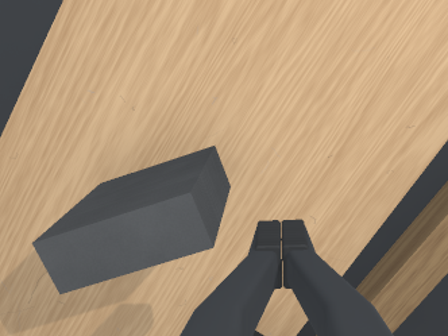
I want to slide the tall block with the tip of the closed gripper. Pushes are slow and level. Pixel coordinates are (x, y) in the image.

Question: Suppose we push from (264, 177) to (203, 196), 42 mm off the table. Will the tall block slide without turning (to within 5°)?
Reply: Yes
